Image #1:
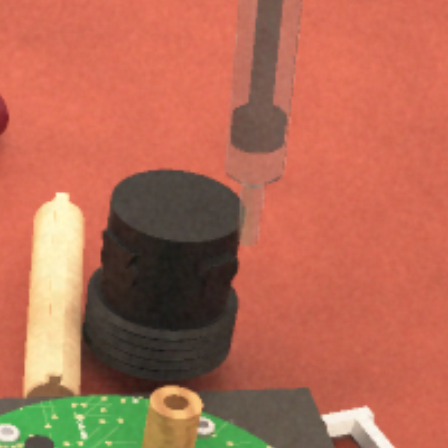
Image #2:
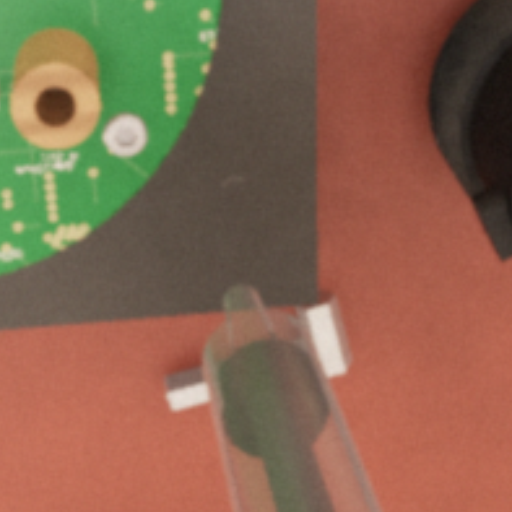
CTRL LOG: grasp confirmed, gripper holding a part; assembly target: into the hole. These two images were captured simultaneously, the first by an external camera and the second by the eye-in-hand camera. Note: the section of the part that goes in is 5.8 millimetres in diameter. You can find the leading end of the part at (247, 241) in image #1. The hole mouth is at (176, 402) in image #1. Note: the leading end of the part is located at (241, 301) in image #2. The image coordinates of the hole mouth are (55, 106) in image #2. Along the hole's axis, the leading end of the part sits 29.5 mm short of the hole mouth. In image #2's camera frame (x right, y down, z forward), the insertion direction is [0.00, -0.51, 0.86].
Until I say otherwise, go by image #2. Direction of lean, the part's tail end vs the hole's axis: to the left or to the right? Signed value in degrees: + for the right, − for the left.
+1

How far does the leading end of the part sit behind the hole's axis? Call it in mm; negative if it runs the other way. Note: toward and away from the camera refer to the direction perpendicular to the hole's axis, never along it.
+19

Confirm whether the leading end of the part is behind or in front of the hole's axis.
Behind

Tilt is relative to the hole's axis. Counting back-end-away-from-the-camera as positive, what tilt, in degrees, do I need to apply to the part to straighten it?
5 degrees

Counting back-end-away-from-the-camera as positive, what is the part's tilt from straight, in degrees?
-5 degrees

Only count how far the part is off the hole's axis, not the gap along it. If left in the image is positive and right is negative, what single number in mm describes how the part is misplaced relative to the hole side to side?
-22 mm

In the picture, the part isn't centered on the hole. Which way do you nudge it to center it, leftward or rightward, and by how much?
Leftward, 22 mm
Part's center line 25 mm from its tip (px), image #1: (256, 145)
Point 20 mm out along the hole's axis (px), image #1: (188, 333)
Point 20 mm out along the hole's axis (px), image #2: (54, 159)
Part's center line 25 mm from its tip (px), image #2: (265, 382)
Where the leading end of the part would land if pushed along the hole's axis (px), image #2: (219, 210)
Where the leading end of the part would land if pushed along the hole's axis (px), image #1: (227, 343)

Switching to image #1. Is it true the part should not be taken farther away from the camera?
Yes

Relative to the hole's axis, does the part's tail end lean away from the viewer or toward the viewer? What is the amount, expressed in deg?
1° toward
